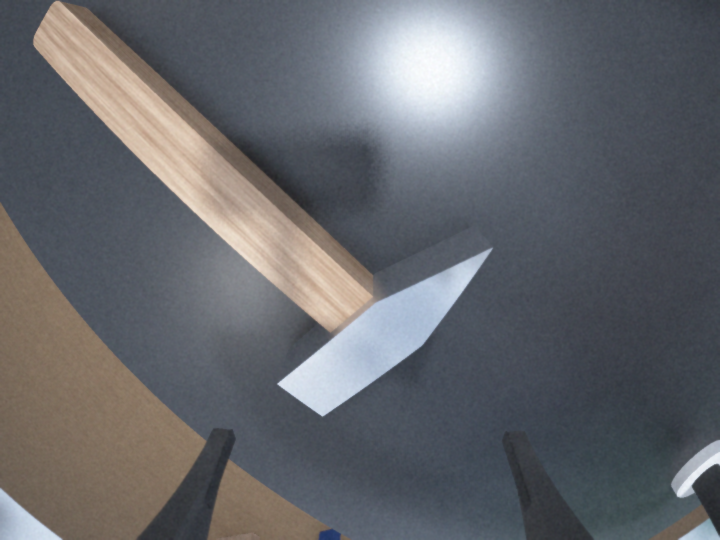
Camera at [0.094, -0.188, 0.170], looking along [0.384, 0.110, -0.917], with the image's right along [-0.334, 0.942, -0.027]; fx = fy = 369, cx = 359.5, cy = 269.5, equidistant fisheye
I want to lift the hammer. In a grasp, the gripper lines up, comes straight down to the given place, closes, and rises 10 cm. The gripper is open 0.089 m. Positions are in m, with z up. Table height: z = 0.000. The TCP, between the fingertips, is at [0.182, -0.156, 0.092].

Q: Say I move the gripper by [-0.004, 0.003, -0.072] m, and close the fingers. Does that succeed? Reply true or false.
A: false
